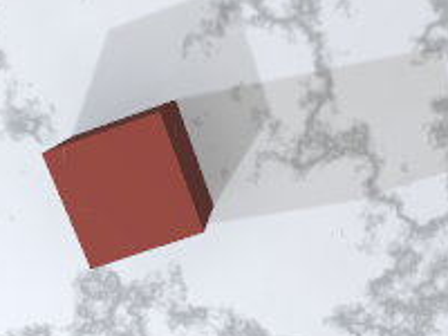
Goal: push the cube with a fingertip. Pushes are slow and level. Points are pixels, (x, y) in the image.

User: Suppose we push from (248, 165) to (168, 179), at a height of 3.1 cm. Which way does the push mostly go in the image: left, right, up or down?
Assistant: left

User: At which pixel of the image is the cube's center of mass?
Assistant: (134, 181)

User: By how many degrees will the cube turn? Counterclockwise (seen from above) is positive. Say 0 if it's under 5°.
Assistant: 0
